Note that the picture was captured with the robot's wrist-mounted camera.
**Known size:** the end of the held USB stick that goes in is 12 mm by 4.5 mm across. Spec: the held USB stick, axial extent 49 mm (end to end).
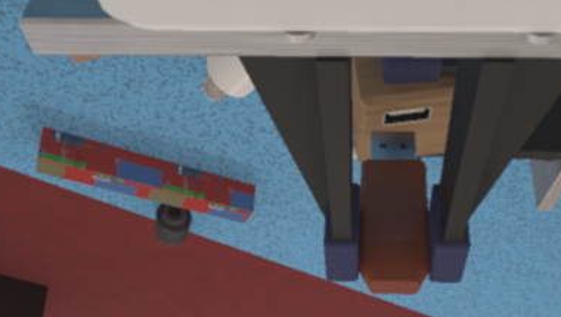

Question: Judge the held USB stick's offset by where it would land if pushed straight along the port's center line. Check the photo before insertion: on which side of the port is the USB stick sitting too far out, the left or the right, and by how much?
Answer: The left, 4.9 mm
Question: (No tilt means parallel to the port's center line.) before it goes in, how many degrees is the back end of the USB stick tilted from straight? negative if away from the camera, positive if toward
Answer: +15°
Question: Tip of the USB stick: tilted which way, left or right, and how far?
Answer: 7° to the right
